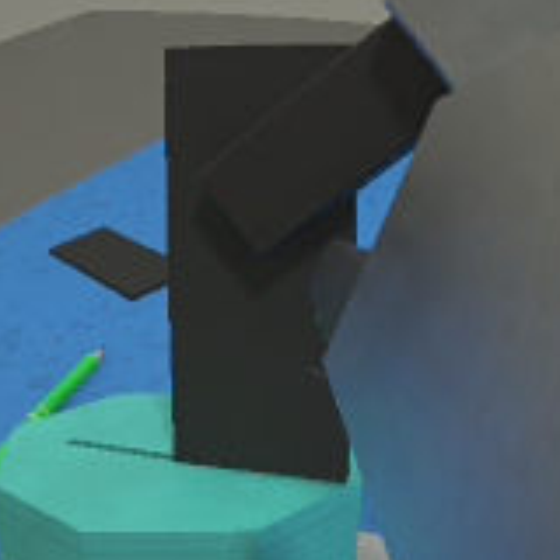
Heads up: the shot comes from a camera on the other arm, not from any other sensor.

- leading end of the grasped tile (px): [259, 469]
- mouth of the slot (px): [142, 451]
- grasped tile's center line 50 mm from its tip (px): [259, 242]
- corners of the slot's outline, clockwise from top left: [64, 442], [73, 436], [225, 460], [219, 467]
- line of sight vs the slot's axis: 68 degrees

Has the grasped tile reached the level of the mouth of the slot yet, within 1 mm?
yes
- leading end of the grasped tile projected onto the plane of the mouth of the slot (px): [259, 472]

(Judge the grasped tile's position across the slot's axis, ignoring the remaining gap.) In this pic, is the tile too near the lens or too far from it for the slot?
Too near

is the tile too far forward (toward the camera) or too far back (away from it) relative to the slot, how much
too far forward, 13.0 mm

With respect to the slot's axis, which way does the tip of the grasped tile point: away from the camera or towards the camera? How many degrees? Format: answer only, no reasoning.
towards, 1 degree

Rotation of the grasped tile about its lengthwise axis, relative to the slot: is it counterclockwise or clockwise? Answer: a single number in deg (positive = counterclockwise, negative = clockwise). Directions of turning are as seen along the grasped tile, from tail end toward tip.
1
